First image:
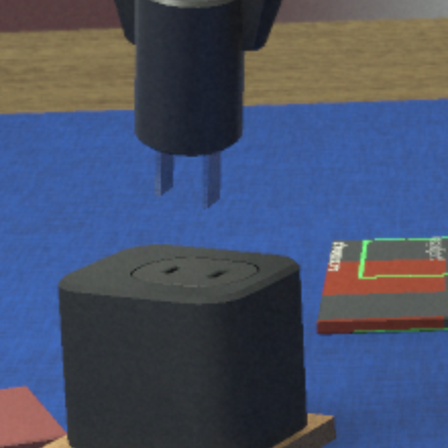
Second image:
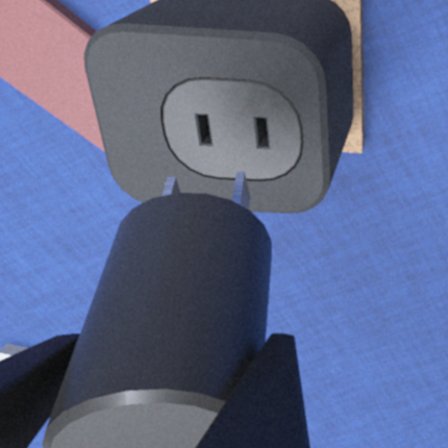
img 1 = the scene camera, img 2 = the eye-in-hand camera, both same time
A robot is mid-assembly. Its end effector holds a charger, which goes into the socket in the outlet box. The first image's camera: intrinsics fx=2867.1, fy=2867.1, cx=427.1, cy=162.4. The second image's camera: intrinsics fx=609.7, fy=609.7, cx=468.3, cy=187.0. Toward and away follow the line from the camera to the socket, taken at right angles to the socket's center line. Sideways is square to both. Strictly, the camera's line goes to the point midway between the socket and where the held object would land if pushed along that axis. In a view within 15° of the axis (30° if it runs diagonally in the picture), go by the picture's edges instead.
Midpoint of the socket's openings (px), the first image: (195, 271)
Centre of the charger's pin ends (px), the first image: (187, 198)
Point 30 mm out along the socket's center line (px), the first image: (188, 149)
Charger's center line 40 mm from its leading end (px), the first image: (190, 44)
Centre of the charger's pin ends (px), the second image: (210, 185)
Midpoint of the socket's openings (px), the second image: (233, 131)
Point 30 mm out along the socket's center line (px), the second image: (180, 199)
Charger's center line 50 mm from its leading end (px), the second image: (163, 414)
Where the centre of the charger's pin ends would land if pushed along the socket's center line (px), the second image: (239, 145)
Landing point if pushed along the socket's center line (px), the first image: (191, 275)
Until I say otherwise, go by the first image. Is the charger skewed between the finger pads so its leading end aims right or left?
Left
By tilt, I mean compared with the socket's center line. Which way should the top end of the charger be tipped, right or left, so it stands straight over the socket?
It should be tipped left.
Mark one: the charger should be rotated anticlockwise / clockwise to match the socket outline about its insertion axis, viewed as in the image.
clockwise
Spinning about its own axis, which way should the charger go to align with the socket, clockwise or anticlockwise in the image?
It should go clockwise.
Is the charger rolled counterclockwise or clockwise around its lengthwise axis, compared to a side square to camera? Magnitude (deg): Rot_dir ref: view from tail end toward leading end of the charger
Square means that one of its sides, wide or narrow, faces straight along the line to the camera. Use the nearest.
Clockwise, 28°
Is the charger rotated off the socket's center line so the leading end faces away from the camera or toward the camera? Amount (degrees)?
Away, 14°
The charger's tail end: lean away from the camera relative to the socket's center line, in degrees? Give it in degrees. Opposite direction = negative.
-14
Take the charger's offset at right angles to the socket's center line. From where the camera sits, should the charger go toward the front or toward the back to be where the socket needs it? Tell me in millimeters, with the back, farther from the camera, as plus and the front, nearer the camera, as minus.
+3.3 mm
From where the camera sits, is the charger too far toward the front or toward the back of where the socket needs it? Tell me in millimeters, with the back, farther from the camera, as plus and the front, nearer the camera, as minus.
-3.3 mm
